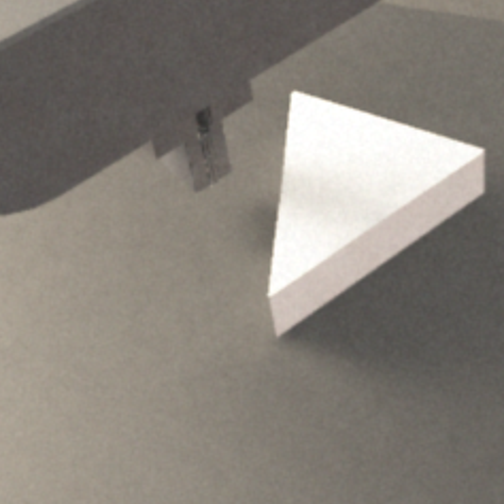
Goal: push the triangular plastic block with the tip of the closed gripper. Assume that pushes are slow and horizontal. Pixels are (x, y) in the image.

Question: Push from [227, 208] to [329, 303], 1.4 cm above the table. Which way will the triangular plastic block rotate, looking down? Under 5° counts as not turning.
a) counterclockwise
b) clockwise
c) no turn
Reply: a
